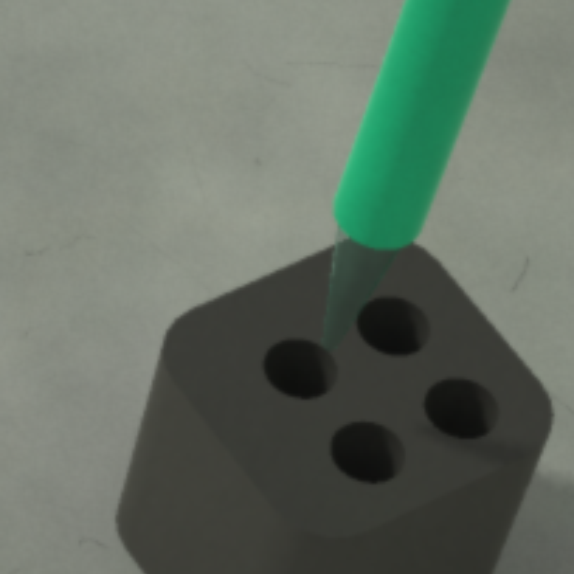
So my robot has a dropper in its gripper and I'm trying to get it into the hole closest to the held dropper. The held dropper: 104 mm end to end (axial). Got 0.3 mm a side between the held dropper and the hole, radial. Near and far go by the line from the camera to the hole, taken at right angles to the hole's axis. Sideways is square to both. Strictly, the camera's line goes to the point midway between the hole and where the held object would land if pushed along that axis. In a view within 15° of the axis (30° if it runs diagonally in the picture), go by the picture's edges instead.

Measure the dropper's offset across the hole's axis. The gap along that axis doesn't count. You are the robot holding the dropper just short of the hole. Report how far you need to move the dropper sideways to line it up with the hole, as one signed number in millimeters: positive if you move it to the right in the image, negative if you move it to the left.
-3.0 mm

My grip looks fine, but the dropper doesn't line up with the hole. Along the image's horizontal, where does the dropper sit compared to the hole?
To the right of it.

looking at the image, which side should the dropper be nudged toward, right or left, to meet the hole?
left

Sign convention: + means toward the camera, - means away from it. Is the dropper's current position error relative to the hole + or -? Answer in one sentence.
The error is +.
